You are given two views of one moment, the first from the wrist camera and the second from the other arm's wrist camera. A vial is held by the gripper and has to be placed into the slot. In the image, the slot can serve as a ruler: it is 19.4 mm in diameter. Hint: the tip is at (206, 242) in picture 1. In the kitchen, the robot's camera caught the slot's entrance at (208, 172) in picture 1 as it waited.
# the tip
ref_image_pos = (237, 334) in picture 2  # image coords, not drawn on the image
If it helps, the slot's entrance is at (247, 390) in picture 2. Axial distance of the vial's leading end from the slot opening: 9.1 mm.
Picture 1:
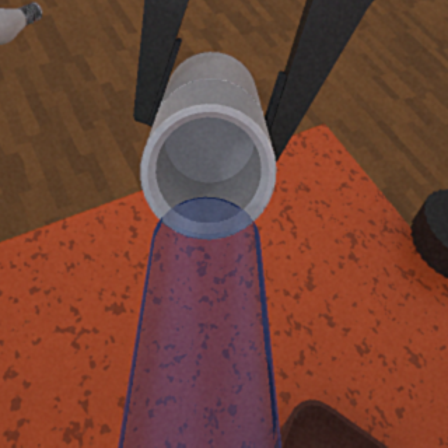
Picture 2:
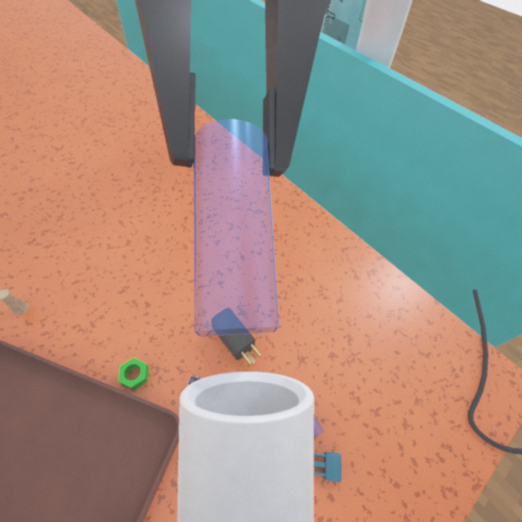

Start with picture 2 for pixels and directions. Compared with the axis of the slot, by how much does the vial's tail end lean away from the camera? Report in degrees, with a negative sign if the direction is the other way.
10

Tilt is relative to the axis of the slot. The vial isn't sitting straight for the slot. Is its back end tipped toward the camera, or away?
Away

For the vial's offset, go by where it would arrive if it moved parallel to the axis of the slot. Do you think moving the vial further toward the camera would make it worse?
No

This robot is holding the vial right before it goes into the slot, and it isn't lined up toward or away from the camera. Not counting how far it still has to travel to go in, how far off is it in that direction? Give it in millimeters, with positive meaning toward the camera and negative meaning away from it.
-8.0 mm
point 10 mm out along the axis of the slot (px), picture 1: (207, 194)
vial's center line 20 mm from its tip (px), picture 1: (203, 340)
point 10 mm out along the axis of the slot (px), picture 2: (247, 337)
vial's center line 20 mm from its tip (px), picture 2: (234, 244)
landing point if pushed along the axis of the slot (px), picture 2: (236, 377)
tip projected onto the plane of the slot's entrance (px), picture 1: (207, 218)
